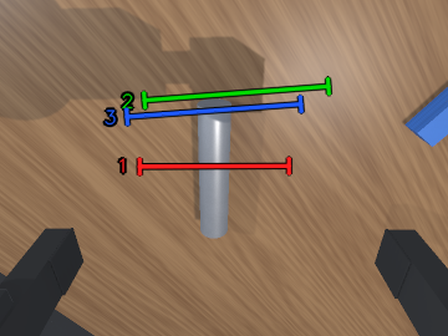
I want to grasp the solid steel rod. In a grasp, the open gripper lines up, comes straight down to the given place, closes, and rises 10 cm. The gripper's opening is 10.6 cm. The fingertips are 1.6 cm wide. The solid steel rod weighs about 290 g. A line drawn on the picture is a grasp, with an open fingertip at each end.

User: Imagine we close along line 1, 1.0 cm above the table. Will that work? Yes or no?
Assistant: Yes
